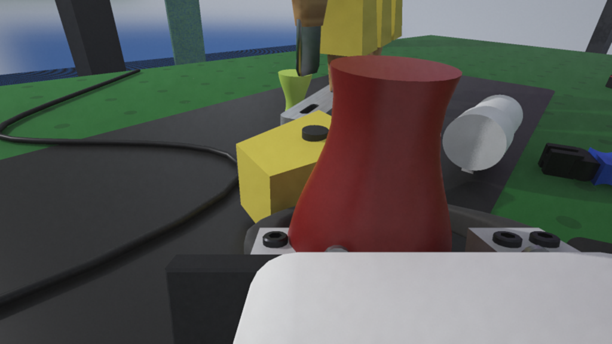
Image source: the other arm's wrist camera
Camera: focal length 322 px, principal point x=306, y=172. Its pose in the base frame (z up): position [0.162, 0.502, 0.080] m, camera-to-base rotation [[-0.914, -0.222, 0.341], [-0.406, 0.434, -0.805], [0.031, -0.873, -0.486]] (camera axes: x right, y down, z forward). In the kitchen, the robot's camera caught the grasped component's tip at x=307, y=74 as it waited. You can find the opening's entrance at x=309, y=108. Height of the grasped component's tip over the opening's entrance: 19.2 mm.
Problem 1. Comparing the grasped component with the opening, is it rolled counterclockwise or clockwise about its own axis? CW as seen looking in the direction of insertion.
Clockwise

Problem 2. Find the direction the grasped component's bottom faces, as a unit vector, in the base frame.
[0.00, 0.00, -1.00]

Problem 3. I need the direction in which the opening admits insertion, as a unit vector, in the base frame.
[0.00, 0.00, -1.00]

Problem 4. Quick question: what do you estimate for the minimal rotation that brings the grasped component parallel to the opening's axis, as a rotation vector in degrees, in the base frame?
[0, 0, 0]

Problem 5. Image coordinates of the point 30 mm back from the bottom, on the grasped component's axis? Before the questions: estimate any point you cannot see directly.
x=309, y=6

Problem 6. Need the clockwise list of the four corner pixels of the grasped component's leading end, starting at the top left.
x=297, y=75, x=313, y=71, x=317, y=72, x=301, y=76

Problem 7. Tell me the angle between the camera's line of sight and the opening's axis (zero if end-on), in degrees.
72°

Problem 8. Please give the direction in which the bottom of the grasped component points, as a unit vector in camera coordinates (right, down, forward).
[-0.03, 0.87, 0.49]

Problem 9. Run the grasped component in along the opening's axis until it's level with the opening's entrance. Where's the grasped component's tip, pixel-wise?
x=306, y=111

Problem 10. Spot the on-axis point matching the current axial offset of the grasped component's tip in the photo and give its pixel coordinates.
x=310, y=72
